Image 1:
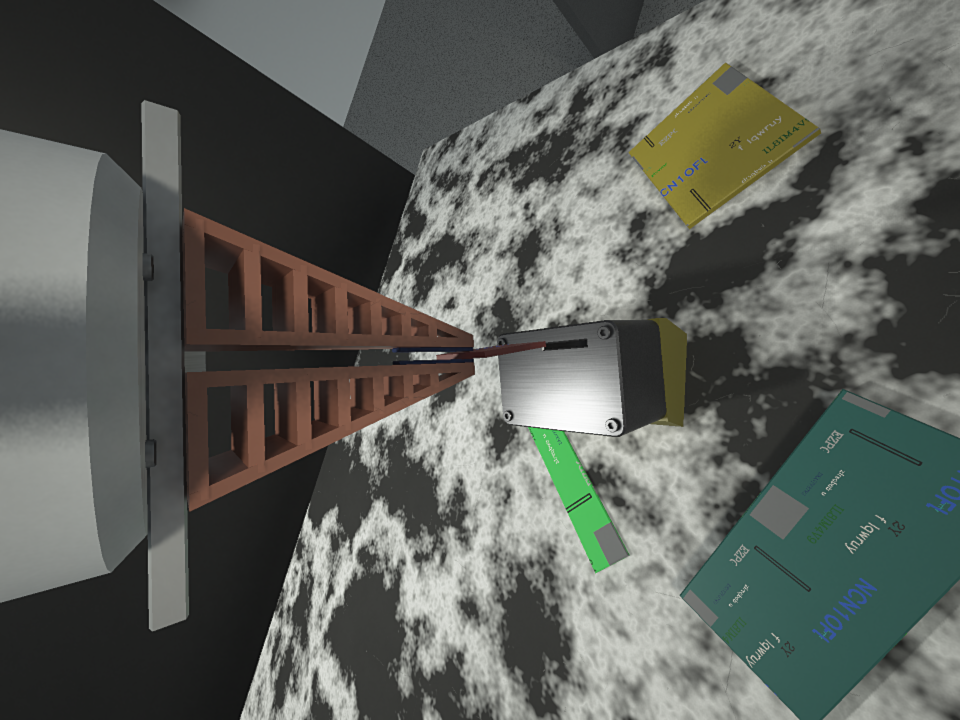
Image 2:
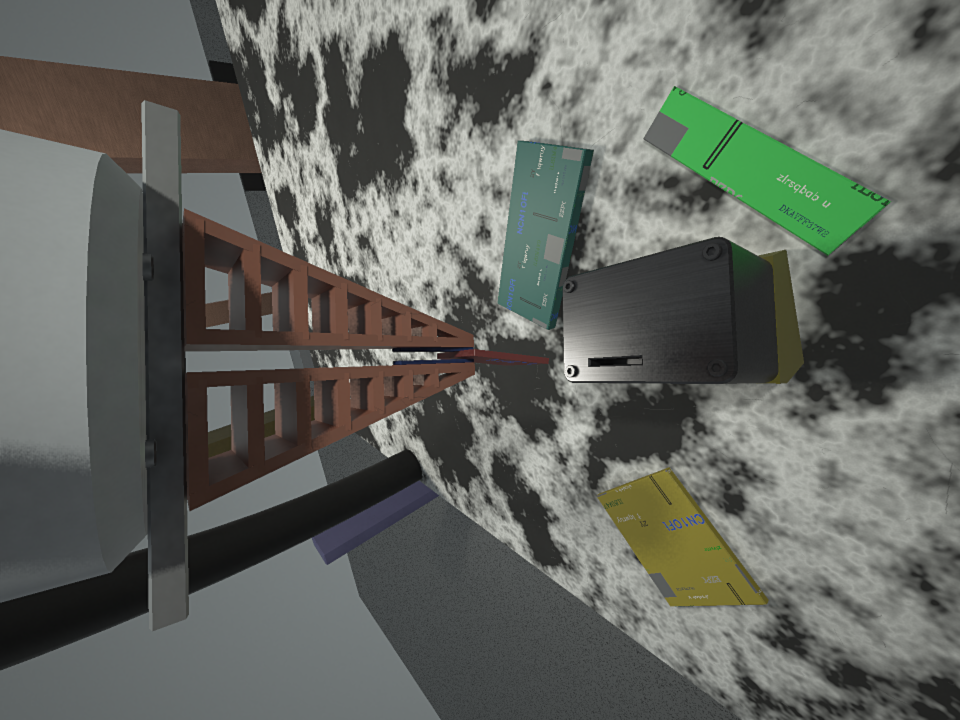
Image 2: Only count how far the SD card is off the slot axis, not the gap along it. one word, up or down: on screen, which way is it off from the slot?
down
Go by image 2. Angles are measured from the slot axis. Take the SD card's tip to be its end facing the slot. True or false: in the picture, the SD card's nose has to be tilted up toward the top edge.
True
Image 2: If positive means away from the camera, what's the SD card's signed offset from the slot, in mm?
+9.7 mm
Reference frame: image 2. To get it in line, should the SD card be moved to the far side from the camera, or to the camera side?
To the camera side, 9.7 mm.
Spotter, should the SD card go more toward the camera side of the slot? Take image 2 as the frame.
Yes
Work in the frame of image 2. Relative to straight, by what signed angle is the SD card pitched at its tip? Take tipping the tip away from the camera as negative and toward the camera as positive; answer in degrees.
+3°
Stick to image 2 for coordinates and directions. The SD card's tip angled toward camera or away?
toward
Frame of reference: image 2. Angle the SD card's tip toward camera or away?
away
